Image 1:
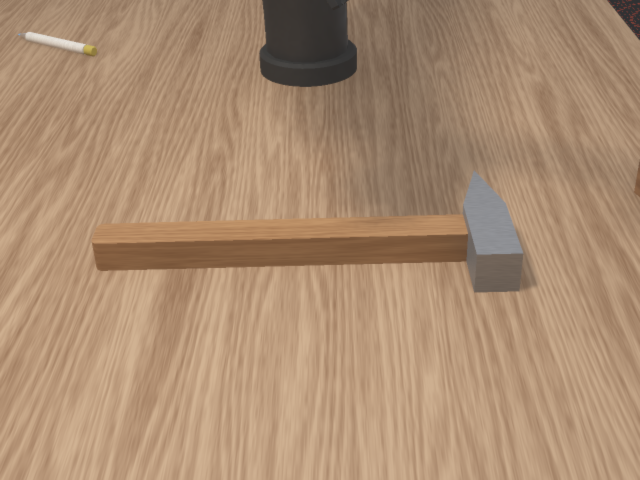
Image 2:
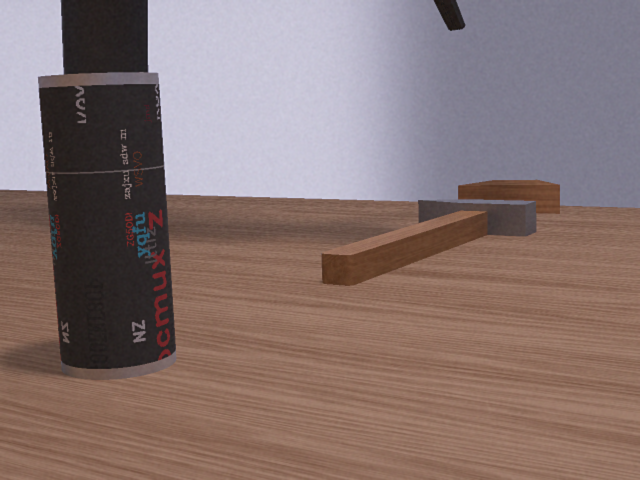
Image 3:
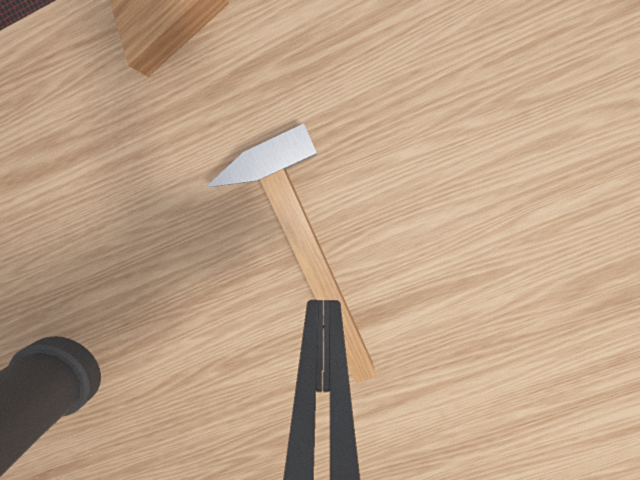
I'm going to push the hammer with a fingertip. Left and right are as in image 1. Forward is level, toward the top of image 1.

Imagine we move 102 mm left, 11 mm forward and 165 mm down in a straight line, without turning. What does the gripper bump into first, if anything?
The hammer
